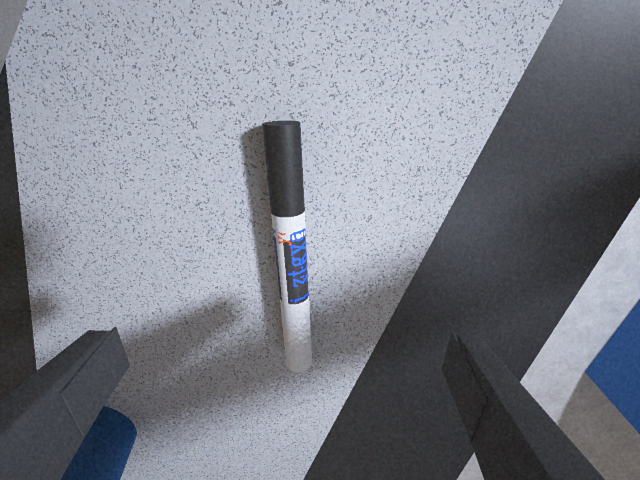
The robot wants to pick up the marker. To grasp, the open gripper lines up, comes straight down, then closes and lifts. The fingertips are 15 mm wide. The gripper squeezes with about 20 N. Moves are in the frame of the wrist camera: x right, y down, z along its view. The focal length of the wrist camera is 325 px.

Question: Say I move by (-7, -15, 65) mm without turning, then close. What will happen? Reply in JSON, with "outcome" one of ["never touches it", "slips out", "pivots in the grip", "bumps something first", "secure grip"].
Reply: {"outcome": "never touches it"}

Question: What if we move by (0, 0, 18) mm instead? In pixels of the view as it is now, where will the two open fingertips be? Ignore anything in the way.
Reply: (155, 329) and (425, 332)

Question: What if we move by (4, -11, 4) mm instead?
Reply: (145, 305) and (455, 308)

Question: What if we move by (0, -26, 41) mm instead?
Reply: (183, 249) and (407, 252)

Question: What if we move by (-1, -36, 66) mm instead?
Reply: (203, 229) and (391, 231)

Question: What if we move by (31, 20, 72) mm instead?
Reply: (269, 339) and (451, 342)

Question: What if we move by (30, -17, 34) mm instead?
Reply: (253, 275) and (490, 278)

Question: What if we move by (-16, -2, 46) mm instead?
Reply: (151, 306) and (366, 309)
